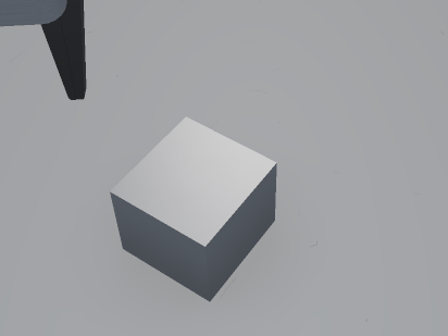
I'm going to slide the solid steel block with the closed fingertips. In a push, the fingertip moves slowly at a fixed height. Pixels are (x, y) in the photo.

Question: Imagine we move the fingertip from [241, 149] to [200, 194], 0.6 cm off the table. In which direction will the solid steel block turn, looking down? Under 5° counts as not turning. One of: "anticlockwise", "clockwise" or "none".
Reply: anticlockwise
